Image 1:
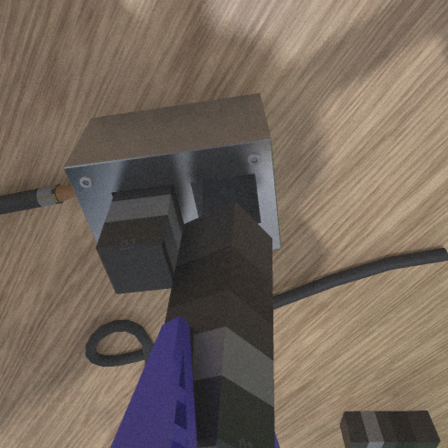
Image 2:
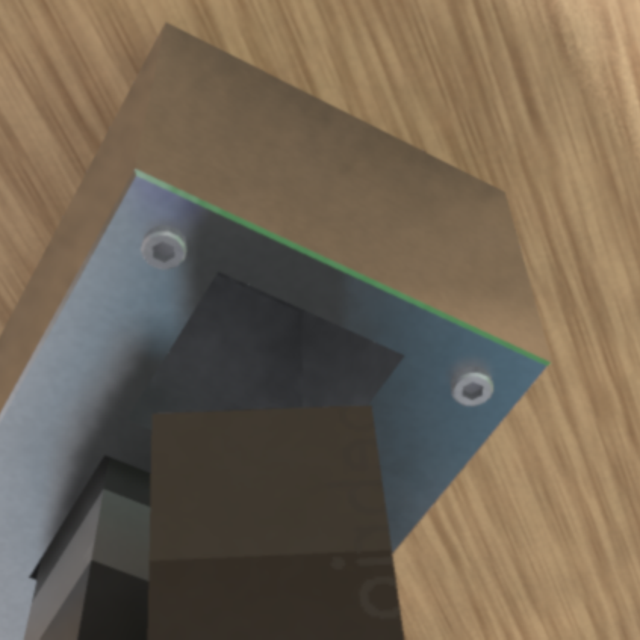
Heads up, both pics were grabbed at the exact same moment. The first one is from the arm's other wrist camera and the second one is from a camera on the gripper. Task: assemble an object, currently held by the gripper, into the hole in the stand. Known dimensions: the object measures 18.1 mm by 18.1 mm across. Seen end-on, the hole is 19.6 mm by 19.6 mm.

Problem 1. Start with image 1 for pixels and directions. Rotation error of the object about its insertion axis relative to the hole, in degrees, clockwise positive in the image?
-28
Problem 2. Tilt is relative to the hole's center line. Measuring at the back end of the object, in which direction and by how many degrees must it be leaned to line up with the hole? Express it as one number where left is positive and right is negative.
-6°
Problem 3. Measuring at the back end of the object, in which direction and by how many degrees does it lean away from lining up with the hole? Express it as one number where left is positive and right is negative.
+6°
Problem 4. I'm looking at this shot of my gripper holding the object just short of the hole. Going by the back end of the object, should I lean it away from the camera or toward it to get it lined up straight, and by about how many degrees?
Toward the camera, 9°
